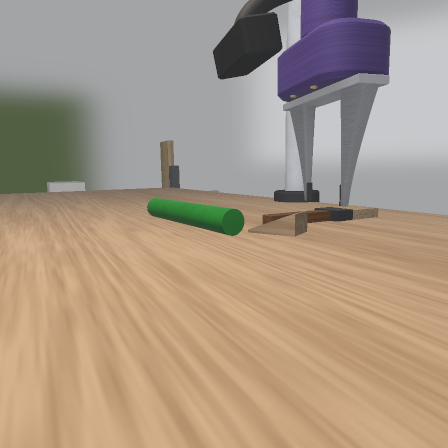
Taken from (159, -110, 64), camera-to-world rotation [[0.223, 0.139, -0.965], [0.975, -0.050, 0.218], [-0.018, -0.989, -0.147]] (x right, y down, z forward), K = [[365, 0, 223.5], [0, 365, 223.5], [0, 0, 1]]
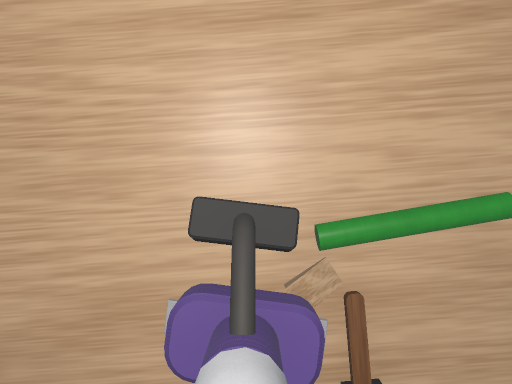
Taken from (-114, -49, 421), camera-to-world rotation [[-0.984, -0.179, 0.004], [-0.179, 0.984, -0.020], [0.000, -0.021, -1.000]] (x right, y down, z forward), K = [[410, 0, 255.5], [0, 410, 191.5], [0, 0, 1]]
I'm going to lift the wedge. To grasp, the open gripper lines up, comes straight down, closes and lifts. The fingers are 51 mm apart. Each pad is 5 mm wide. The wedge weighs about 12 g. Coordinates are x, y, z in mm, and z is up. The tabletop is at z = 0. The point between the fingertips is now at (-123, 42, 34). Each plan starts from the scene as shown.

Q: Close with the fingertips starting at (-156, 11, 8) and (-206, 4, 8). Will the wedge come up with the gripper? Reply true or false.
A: false

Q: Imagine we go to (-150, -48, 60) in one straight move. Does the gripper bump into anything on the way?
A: No.

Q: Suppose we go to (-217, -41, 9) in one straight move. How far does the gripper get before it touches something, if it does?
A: About 96 mm

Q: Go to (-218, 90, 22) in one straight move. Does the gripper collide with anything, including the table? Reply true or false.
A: false

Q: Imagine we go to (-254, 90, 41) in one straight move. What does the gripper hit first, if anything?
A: Nothing
